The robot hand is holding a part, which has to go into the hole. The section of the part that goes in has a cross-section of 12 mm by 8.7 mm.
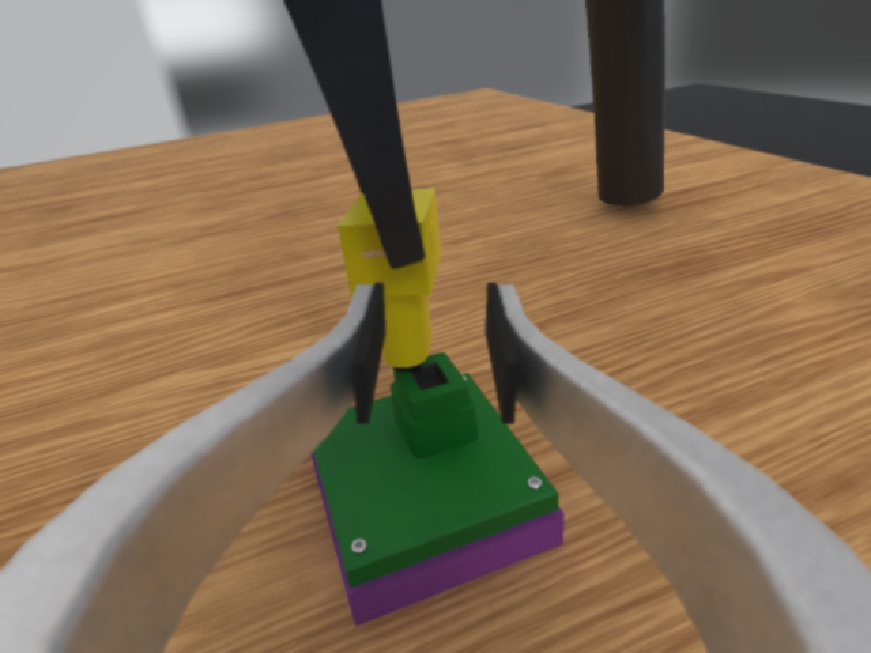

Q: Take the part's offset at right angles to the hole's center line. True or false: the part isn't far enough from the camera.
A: False
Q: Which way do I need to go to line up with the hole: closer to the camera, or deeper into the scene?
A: Closer to the camera.
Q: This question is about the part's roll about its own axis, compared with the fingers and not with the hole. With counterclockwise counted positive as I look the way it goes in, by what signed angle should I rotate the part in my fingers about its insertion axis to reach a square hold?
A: 20°
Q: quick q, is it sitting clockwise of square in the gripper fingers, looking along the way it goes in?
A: yes
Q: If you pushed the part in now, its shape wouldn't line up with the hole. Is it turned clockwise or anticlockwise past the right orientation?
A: It's turned clockwise past it.
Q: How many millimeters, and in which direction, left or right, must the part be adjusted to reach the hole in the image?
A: 5.7 mm, right
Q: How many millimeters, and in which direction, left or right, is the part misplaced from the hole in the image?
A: 5.7 mm, left
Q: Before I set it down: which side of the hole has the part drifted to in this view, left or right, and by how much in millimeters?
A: Left, 5.7 millimeters
